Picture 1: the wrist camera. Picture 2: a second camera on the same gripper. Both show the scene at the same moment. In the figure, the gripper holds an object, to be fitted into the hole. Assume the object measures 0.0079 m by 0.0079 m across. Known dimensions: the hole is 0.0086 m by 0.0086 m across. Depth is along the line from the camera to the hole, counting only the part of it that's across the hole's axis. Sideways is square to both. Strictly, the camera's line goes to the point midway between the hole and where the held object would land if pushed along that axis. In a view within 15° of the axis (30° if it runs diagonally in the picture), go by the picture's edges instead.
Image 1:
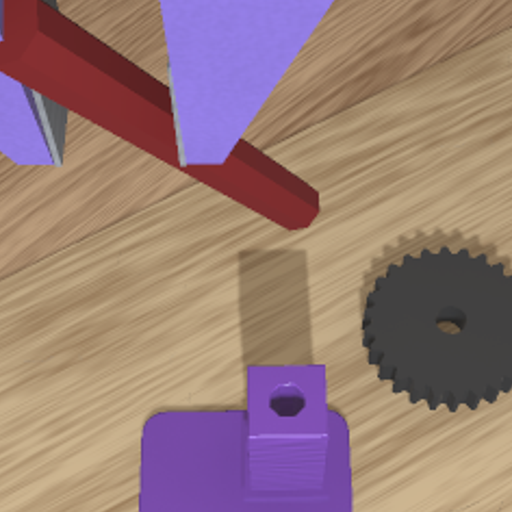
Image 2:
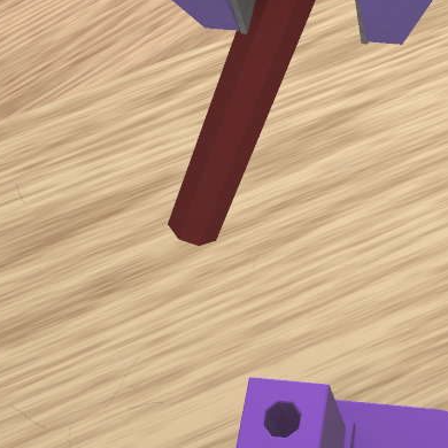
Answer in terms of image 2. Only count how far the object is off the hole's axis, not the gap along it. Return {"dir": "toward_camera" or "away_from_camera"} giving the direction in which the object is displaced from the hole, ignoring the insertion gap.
{"dir": "away_from_camera"}
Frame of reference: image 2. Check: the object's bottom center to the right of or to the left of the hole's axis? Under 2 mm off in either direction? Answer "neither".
right
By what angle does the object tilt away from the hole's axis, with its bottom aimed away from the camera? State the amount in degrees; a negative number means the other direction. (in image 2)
-1
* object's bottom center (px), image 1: [297, 206]
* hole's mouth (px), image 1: [287, 400]
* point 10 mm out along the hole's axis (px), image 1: [287, 382]
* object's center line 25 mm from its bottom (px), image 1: [232, 166]
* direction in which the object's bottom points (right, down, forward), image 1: [0.42, 0.05, 0.91]
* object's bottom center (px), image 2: [194, 225]
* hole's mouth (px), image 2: [282, 419]
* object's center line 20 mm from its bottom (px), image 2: [228, 136]
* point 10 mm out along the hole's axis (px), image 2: [274, 407]
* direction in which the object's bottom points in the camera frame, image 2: [-0.41, 0.62, 0.67]
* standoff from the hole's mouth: 9.0 cm
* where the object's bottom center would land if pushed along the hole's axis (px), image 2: [284, 395]
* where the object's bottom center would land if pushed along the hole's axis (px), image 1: [289, 421]
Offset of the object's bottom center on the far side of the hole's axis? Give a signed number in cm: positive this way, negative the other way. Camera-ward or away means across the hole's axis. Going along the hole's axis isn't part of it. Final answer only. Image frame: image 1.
-0.6
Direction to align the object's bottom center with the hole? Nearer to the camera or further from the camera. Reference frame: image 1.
further
